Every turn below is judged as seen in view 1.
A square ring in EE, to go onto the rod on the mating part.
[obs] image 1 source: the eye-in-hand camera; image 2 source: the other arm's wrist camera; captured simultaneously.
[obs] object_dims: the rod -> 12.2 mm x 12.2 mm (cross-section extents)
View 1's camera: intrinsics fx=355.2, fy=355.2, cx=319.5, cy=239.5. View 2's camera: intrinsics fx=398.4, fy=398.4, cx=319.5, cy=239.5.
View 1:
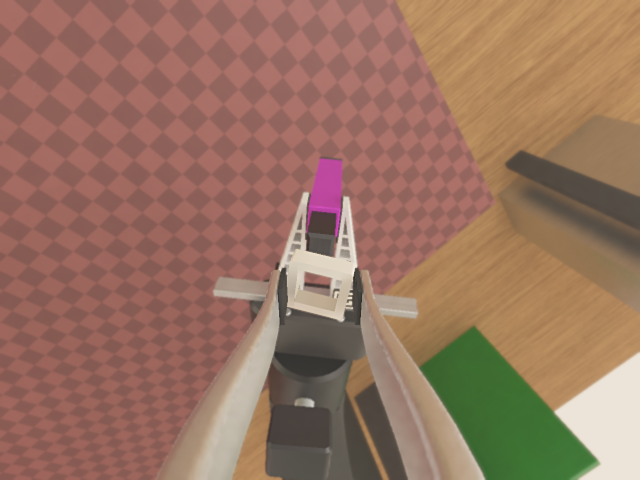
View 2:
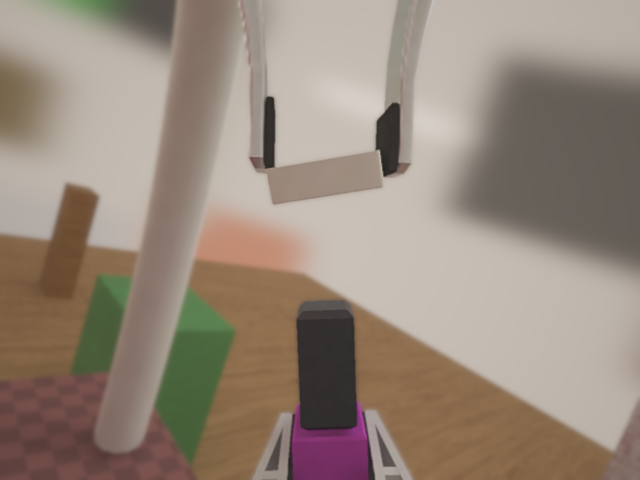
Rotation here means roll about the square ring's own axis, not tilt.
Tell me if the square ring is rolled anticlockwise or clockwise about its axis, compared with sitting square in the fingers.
Clockwise
